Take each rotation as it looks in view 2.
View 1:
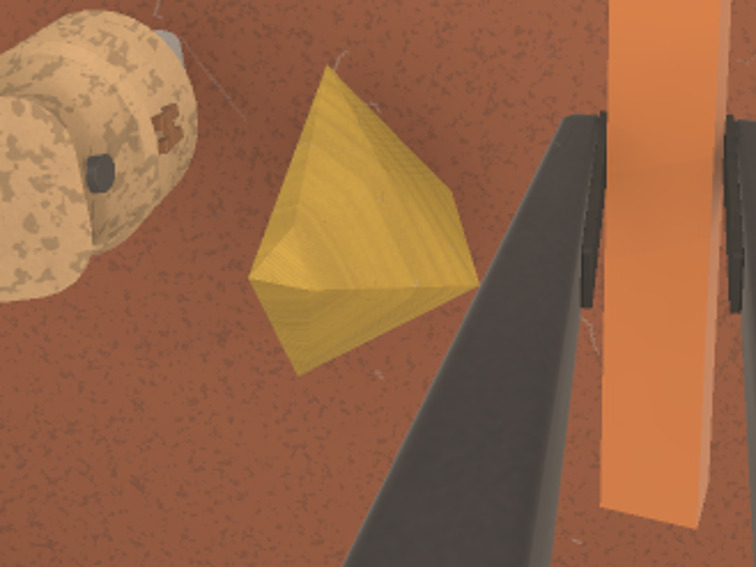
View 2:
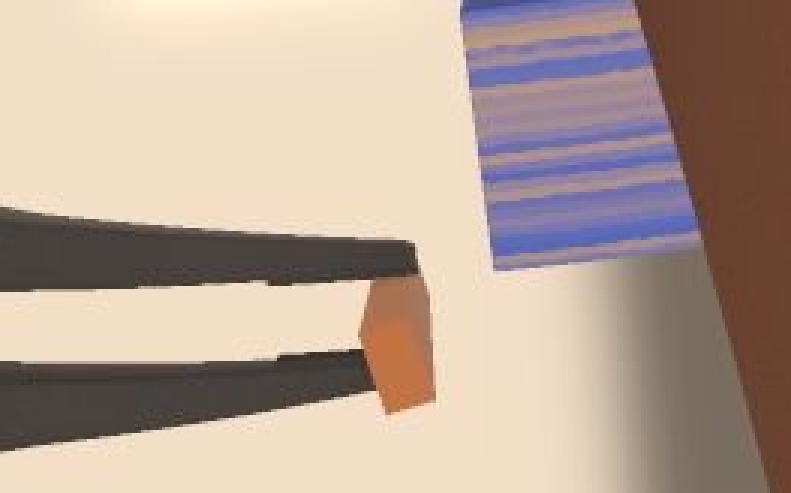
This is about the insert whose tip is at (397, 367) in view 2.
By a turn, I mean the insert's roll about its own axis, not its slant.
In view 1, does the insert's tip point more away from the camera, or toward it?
Away

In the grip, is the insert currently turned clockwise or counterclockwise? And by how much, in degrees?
Counterclockwise, 13 degrees

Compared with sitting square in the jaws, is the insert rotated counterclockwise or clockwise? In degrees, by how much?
Counterclockwise, 13 degrees

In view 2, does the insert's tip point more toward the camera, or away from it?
Toward
